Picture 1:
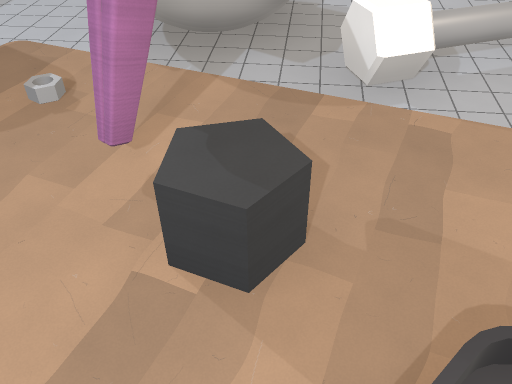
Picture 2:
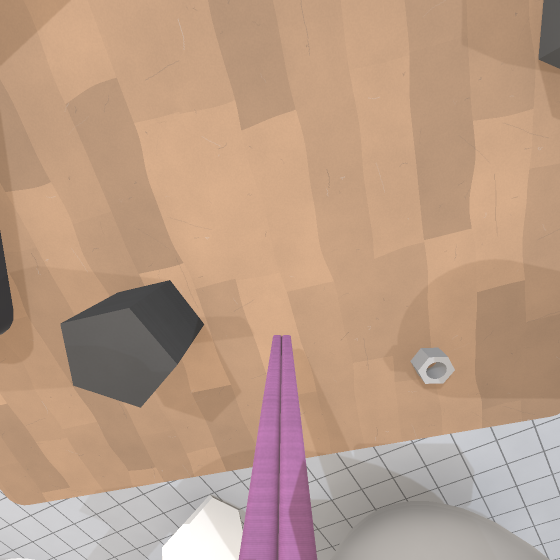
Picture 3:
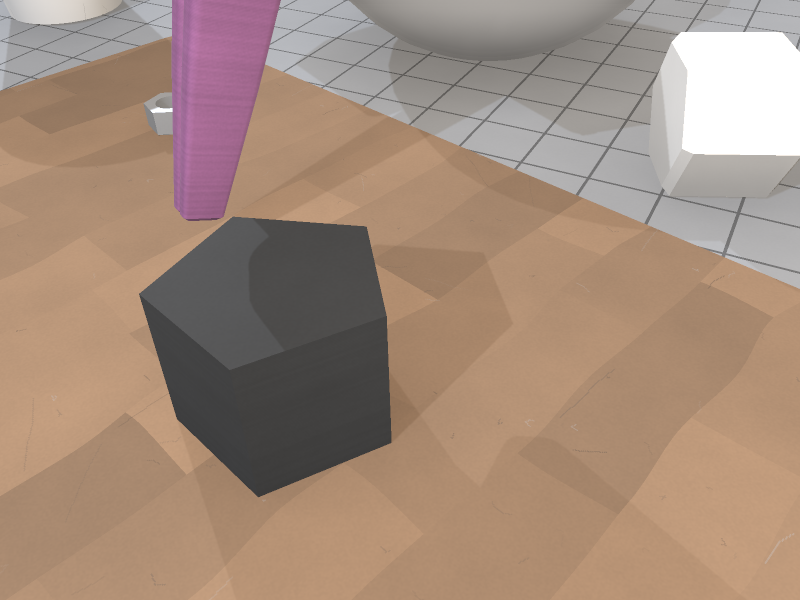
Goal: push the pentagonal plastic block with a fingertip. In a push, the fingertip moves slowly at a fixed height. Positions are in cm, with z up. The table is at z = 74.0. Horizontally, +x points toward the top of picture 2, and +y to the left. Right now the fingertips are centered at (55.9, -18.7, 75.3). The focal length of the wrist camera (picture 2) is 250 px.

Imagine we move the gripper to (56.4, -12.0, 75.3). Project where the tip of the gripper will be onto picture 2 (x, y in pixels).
(165, 331)

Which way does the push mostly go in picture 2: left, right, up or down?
left

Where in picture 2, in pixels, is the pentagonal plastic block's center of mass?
(140, 337)

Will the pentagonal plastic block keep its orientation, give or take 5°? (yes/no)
yes
